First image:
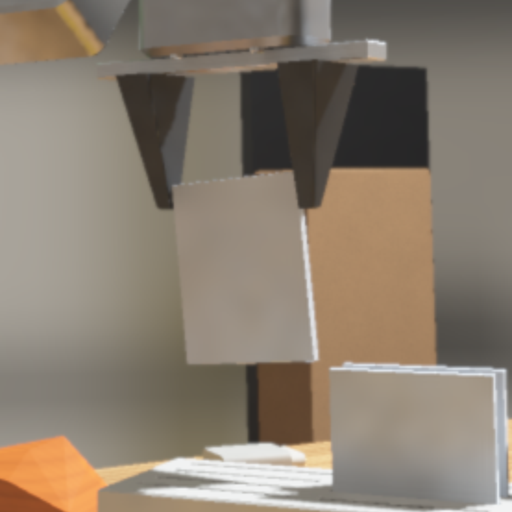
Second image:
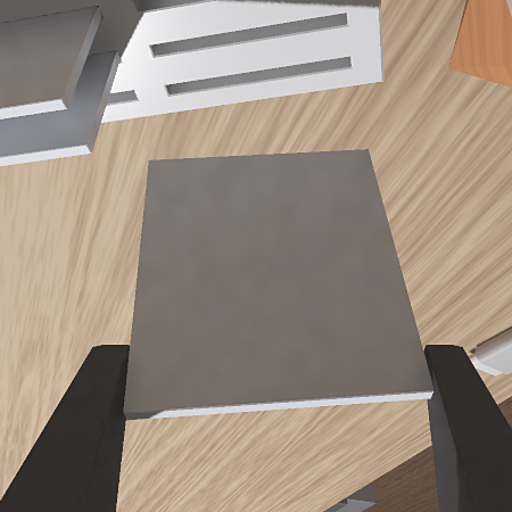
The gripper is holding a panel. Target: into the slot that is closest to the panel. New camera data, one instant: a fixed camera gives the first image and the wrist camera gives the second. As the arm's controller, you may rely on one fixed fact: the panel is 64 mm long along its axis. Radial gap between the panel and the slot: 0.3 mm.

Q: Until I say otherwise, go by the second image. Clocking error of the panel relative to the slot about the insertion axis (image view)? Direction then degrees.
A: CW 10 deg
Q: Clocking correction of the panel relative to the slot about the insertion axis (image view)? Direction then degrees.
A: CCW 10 deg
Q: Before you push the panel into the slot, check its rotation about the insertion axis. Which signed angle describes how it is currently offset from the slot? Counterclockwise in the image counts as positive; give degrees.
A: -10°
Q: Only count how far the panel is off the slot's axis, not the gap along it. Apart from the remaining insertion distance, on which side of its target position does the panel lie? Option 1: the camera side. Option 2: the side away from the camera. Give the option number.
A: 1
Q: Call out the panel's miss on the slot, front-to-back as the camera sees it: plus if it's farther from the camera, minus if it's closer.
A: -1.6 mm
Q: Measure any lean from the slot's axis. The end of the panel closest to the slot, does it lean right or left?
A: It leans left.
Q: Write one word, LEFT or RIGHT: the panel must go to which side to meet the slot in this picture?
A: LEFT
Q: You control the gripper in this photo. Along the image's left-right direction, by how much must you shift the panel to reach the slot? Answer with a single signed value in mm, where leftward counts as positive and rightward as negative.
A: +1.4 mm
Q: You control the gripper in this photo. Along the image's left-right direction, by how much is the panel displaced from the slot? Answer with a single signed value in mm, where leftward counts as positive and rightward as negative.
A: -1.4 mm
